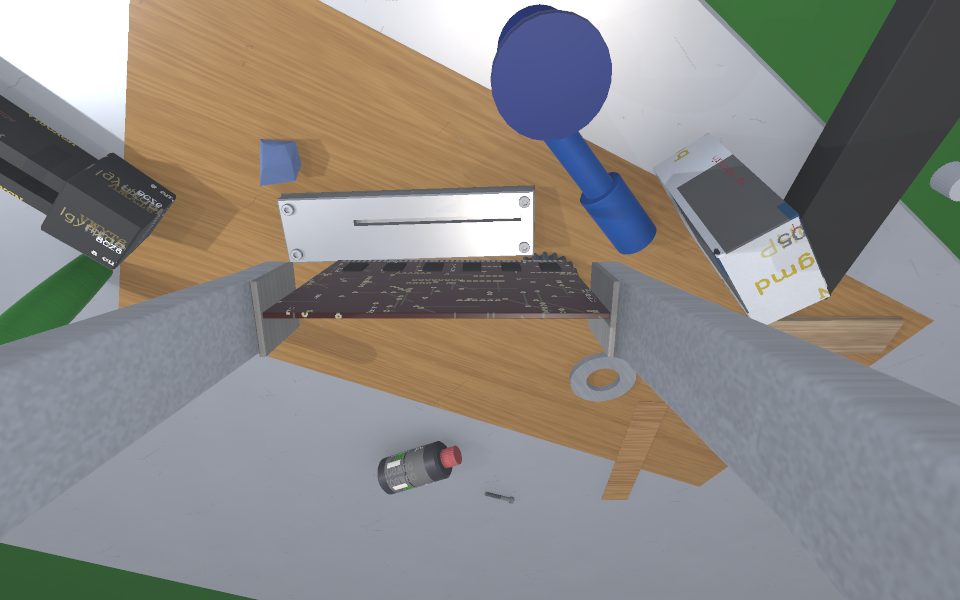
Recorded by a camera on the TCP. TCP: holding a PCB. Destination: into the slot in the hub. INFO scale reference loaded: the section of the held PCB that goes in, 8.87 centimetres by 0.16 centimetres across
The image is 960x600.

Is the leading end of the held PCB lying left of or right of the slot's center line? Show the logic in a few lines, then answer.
Leading end at x=451, y=261, slot at x=437, y=220
Gap along the axis ≈ 75.0 mm
Pushed straight in, it lands at x=459, y=214
Its miss has a component of 21.8 px right
Scale that way ≈ 1.86 px/mm
Offset = 21.8 / 1.86 = 11.7 mm
Answer: right
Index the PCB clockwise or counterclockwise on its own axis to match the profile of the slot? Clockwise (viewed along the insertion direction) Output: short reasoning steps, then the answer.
Across its leading end, its midline runs from x=344, y=261 to x=559, y=261
Matched to the slot, that would run from x=344, y=265 to x=559, y=258
So it's rolled about 2° clockwise
Answer: counterclockwise
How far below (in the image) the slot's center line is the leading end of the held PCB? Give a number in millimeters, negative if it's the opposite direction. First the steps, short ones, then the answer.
Leading end at x=451, y=261, slot at x=437, y=220
Gap along the axis ≈ 75.0 mm
Pushed straight in, it lands at x=459, y=214
Its miss has a component of 5.6 px up in the image
Scale that way ≈ 1.83 px/mm
Offset = 5.6 / 1.83 = 3.1 mm
Answer: -3.1
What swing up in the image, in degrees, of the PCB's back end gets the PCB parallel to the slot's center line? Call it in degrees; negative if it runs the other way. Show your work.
Leading end at x=451, y=261
50 mm back along its center line: x=442, y=295
If it were straight, that would be at x=442, y=318
The difference has a component of 21.6 px up in the image
At about 3.07 px/mm, that's 21.6 / 3.07 = 7.0 mm
Its back end leans asin(7.0 / 50) = 8° that way, so its leading end points down in the image
Answer: -8
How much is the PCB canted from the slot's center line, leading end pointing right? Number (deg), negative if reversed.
0
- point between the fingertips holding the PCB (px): x=443, y=294
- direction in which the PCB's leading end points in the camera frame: [0.00, -0.28, 0.96]
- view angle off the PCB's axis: 12°
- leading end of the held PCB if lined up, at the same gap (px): x=422, y=269
